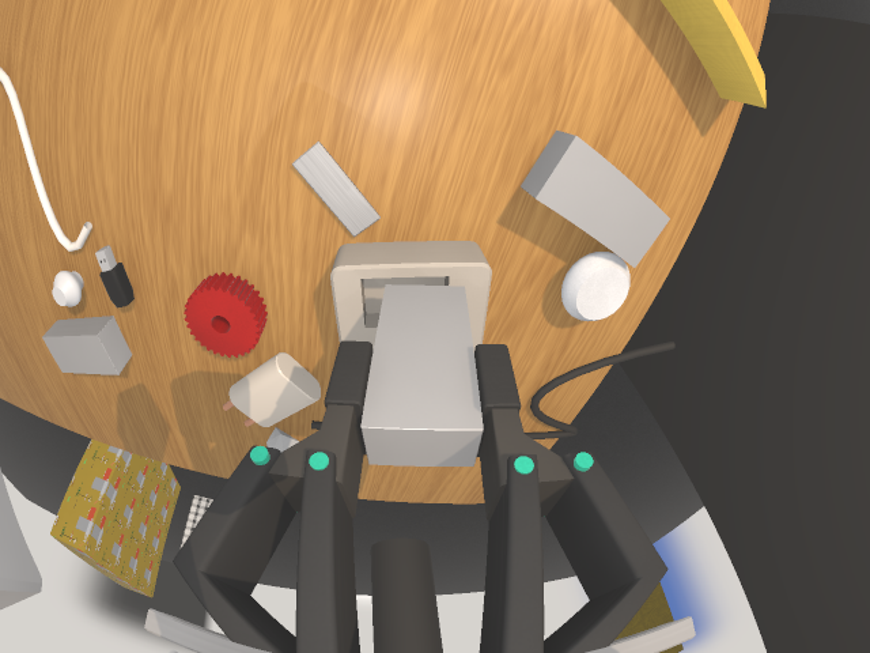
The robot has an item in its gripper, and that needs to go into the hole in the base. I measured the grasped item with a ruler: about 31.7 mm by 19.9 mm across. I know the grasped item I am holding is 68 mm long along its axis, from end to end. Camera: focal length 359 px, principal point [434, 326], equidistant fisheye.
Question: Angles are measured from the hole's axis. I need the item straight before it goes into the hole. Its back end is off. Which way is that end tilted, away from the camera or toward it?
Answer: Away from the camera.
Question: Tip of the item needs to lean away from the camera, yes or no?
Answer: Yes
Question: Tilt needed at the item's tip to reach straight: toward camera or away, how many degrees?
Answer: Away, 2°
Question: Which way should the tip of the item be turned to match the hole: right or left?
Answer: Left
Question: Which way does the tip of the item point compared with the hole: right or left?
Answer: Right
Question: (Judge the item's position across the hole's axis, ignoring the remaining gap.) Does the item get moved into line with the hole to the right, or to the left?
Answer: left
